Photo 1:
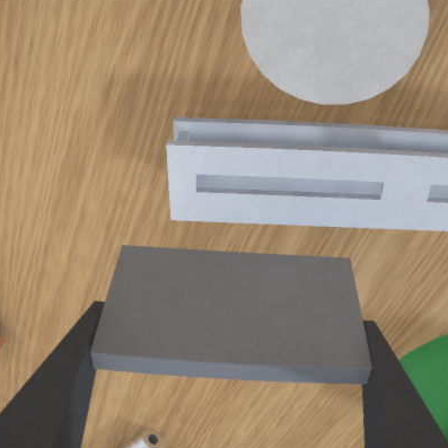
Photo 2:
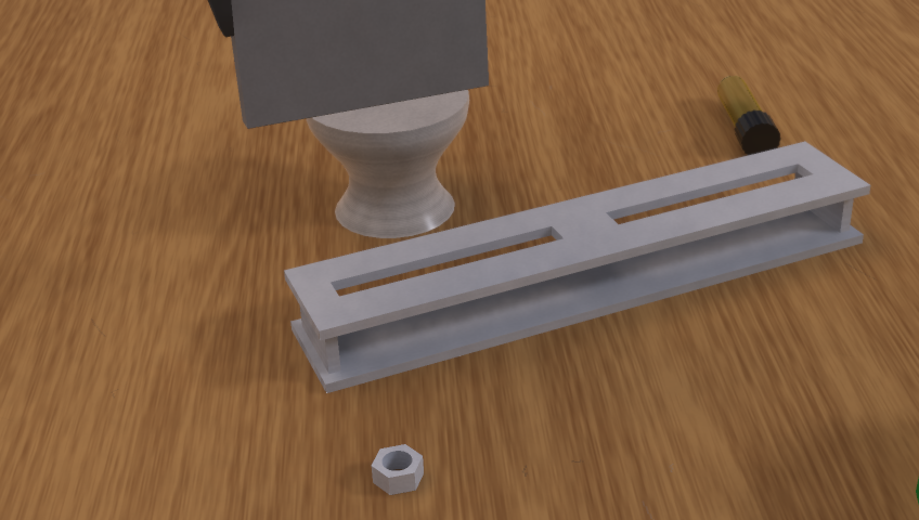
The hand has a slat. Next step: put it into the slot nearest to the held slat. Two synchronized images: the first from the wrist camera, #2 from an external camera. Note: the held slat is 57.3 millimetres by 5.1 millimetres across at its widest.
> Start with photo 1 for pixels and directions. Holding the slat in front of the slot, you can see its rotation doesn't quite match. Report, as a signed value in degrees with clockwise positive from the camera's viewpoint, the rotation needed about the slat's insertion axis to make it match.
-1.9 degrees
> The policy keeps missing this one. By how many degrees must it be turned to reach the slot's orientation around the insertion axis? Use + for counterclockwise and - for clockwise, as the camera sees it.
1.9°
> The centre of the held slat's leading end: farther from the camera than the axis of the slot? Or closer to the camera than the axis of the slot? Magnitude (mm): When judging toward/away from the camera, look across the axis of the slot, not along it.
Closer, 7 mm
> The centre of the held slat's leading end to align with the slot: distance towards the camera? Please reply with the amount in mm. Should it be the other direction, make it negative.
-7
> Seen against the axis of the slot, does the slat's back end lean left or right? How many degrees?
Right, 1.3°
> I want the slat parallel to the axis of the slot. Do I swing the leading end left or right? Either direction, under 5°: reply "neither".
neither
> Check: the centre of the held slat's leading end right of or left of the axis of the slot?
Left
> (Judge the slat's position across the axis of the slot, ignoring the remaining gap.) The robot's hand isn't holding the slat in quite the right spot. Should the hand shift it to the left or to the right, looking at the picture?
It should shift it to the right.
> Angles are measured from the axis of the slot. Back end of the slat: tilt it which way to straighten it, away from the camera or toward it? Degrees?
Away from the camera, 4.4°
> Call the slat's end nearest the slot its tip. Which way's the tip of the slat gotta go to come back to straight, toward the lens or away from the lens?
Toward
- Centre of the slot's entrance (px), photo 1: x=290, y=187
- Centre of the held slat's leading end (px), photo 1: x=235, y=259
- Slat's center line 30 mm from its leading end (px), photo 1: x=232, y=344
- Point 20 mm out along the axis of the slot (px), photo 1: x=291, y=226
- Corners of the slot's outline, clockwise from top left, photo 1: x=195, y=174, x=384, y=182, x=380, y=199, x=196, y=192
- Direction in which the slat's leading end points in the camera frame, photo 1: [0.05, -0.54, 0.84]
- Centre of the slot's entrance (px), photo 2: x=449, y=260
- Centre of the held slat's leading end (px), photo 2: x=368, y=103
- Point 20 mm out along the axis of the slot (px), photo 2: x=445, y=188
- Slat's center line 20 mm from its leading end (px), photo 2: x=360, y=18
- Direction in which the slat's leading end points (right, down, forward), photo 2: [0.05, 0.89, 0.46]
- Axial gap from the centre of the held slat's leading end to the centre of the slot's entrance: 43 mm
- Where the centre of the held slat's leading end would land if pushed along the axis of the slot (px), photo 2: x=382, y=261
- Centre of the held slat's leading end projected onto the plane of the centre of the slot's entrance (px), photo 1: x=242, y=167
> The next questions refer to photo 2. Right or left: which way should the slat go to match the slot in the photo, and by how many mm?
Right, 17 mm
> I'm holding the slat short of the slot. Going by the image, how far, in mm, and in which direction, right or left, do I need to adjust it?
17 mm, right
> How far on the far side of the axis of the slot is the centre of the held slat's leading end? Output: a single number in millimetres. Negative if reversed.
+1
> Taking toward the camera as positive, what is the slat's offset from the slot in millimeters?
-1 mm
